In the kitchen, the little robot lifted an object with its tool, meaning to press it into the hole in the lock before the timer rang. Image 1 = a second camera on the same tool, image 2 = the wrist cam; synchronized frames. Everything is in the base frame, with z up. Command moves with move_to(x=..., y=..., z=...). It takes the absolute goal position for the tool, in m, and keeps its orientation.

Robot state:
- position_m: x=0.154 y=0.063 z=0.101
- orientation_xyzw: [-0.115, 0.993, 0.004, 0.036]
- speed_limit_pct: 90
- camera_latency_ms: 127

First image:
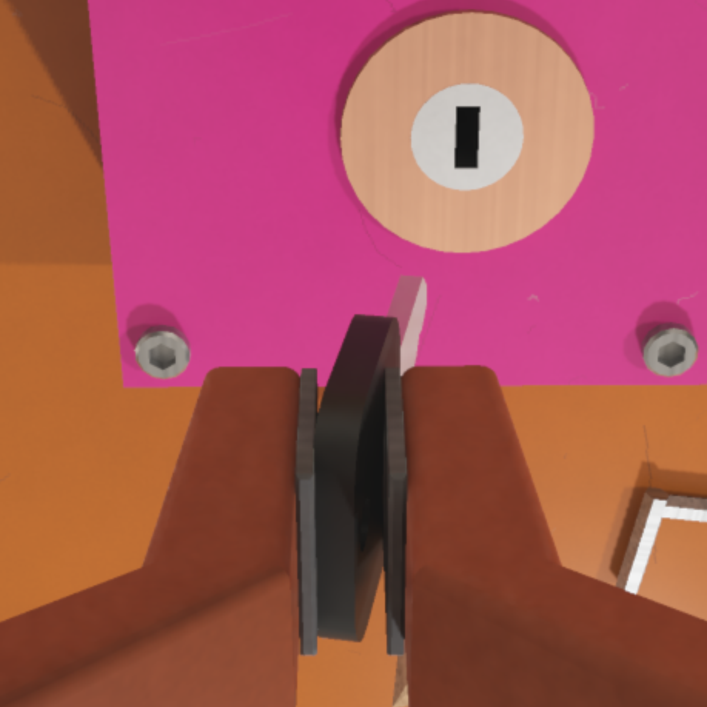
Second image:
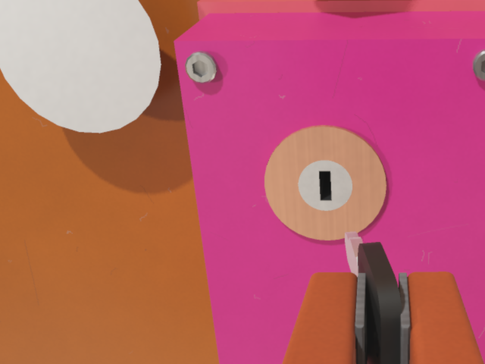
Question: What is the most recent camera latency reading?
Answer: 127 ms
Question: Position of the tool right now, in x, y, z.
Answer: x=0.154 y=0.063 z=0.101
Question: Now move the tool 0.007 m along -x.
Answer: move_to(x=0.147, y=0.063, z=0.101)
